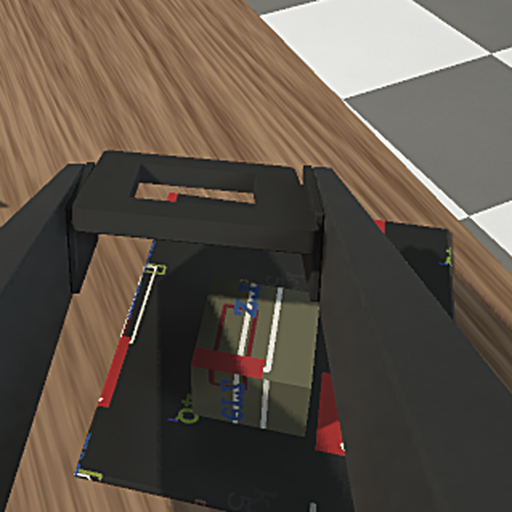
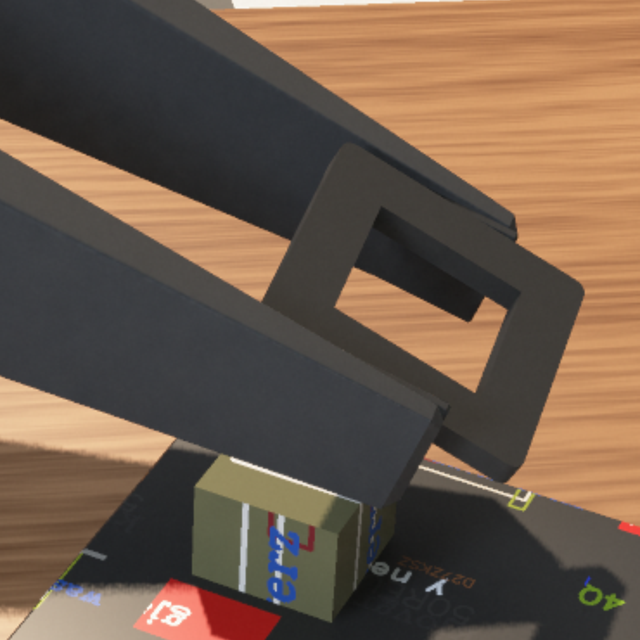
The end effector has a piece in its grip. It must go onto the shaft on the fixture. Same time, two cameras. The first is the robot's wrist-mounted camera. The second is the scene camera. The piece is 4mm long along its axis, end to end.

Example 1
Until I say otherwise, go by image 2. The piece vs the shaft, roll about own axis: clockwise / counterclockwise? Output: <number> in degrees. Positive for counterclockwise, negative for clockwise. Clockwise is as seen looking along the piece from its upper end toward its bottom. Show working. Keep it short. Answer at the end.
Across its bottom, its midline runs from (290, 241) to (540, 393)
Matched to the shaft, that would run from (299, 228) to (533, 407)
So it's rolled about 9° counterclockwise
Final answer: 9
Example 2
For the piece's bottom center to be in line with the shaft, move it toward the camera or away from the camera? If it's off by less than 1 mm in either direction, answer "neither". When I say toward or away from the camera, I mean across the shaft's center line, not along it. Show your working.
Image 2: bottom at (416, 317), shaft at (299, 466)
Image 1: bottom at (194, 205), shaft at (258, 328)
Let g be the gap along the axis, d the offset away from image 2's camera, and s the offset to the right in image 2
s ≈ 15.1 mm
In image 2 it looks 22.0 mm out along the axis: 0.78 g + 0.62 d - 0.01 s = 22.0
In image 1 it looks -13.5 mm across the axis (right is positive): -0.96 d - 0.28 s = -13.5
Solving: g = 20.7 mm, d = 9.7 mm
Final answer: Toward
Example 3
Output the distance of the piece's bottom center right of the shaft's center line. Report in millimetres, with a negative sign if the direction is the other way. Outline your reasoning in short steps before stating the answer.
Bottom at (416, 317), shaft at (299, 466)
Gap along the axis ≈ 20.8 mm
Pushed straight on, it lands at (406, 433)
Its miss has a component of 104.3 px right
Scale that way ≈ 6.91 px/mm
Offset = 104.3 / 6.91 = 15.1 mm
Final answer: 15.1
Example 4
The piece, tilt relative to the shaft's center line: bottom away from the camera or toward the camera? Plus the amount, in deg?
Away, 11°
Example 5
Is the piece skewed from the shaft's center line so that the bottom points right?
No
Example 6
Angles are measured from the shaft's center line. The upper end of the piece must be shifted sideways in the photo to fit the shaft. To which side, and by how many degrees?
Left, 24°
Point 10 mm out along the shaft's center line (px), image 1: (259, 295)
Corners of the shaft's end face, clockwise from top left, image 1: (212, 277), (320, 294), (311, 388), (190, 365)
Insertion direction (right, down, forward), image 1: [0.06, 0.78, 0.62]
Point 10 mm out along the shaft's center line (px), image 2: (302, 411)
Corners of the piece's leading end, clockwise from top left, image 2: (332, 156), (572, 304), (505, 489), (245, 332)
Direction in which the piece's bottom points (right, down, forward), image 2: [-0.42, 0.59, 0.69]
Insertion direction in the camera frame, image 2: [-0.03, 0.80, 0.59]
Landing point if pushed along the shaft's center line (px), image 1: (196, 277)
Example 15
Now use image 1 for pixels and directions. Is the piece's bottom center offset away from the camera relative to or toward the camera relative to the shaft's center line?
Away
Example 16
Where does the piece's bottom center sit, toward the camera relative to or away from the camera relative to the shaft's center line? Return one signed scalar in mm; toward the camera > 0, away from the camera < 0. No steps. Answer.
-12.7
